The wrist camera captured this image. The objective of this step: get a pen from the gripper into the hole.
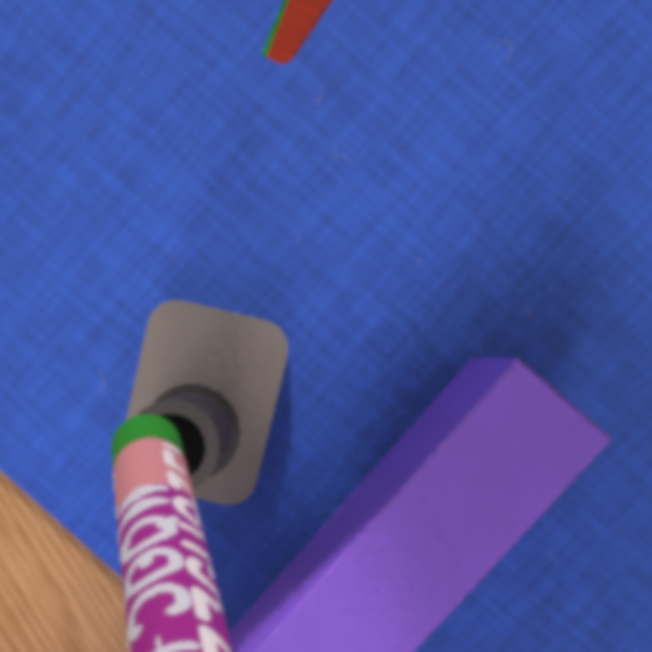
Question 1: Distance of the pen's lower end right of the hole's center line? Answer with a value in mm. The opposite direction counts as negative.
0.6
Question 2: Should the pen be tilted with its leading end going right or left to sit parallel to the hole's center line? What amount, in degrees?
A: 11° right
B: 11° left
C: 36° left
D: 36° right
A
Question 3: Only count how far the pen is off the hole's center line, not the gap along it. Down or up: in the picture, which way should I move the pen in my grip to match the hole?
down
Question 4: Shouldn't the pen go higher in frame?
No
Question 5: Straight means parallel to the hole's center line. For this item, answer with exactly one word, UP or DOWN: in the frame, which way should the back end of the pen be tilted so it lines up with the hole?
UP
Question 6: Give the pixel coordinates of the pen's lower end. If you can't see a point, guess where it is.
(145, 444)
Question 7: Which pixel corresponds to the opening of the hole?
(171, 447)
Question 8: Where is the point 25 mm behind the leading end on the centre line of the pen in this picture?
(157, 518)
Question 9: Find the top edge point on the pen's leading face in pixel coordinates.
(145, 418)
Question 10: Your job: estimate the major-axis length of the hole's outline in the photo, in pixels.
69
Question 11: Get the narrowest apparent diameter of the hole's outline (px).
68
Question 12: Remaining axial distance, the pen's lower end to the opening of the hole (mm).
Can't tell exactly when looking along the axis: roughly 34 to 54 mm. A look from the side would help.
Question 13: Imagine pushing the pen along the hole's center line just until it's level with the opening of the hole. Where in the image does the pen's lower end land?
(174, 426)
